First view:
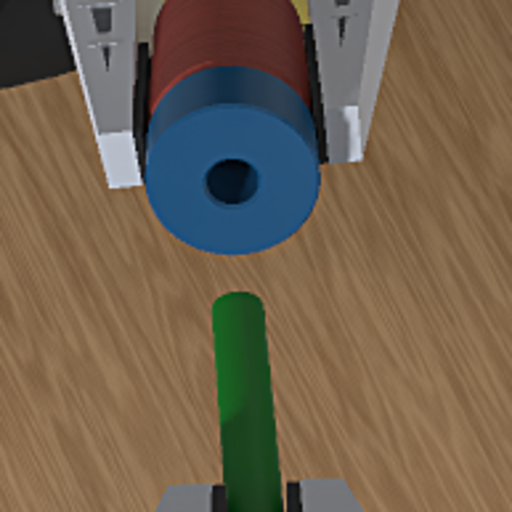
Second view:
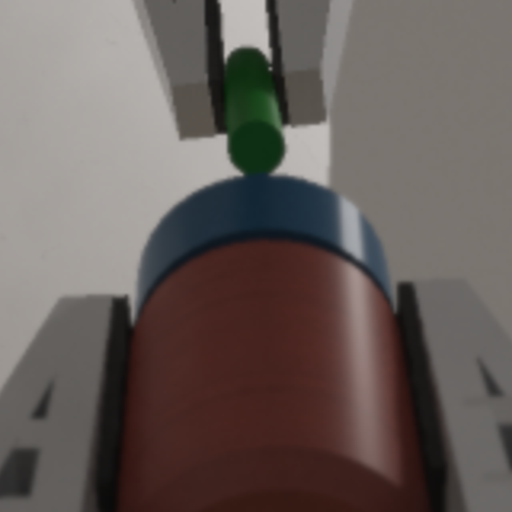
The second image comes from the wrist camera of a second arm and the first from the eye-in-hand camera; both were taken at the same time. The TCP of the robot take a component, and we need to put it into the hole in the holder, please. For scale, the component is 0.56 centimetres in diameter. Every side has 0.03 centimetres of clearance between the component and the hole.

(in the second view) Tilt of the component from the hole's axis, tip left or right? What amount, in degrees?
right, 1 degree
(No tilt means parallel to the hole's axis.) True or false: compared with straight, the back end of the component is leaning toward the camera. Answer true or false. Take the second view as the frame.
false
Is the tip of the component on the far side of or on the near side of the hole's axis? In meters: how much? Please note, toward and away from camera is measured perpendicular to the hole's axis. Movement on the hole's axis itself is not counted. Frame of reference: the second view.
near side, 0.0001 m
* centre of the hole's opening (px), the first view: (233, 184)
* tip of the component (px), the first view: (237, 308)
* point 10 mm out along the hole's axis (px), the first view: (234, 230)
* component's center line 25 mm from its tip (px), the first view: (254, 506)
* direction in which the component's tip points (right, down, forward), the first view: [-0.09, -0.80, 0.59]
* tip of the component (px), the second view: (256, 148)
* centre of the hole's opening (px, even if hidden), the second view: (263, 283)
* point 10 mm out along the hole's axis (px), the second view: (260, 225)
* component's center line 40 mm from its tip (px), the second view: (247, 74)
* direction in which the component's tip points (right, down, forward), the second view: [0.08, 0.24, -0.97]
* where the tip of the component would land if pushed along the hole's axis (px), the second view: (262, 282)
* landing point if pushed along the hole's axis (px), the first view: (233, 183)
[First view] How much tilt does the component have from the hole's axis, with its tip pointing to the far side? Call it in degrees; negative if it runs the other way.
-13
